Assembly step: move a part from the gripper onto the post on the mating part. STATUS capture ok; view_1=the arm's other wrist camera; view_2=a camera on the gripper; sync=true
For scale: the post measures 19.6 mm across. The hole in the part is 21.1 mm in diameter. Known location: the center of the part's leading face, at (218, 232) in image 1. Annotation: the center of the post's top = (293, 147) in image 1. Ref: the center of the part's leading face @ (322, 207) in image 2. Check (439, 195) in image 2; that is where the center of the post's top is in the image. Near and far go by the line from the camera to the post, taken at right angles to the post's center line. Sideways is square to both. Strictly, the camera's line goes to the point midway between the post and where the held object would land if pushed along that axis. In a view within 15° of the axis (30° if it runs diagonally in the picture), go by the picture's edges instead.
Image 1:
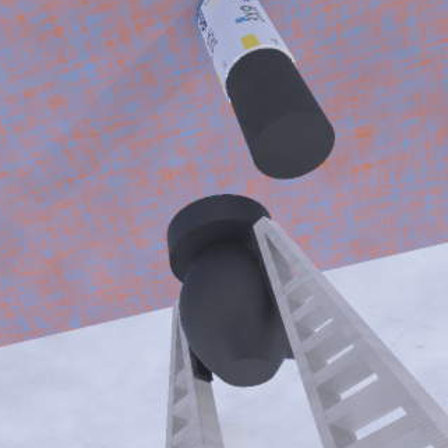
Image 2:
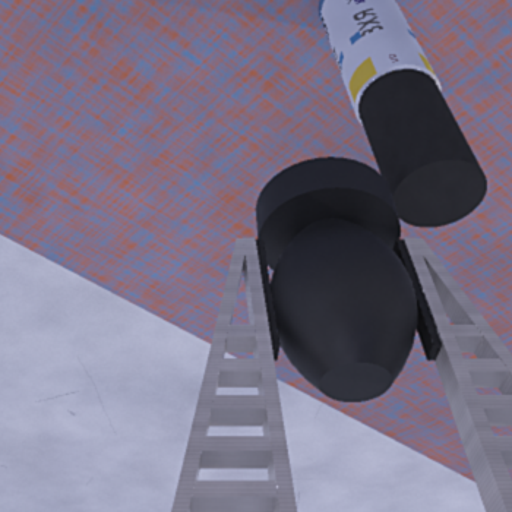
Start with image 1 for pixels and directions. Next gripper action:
Tilt the part's back end 2° right, pivoting on its leading end. Shift the part 24 mm right and 12 mm towards the camera. Then guide it straight on.
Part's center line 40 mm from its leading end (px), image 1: (247, 368)
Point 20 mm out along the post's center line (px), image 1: (318, 199)
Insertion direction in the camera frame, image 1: [0.00, -0.67, 0.74]
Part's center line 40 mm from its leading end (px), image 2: (354, 377)
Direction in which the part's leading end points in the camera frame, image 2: [0.05, -0.67, 0.74]
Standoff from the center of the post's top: 7 mm
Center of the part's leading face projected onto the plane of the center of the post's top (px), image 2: (316, 184)
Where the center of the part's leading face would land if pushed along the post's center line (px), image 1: (214, 214)

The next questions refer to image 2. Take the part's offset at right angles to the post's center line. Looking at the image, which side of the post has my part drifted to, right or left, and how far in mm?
Left, 23 mm

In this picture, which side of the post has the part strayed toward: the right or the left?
It has strayed toward the left.
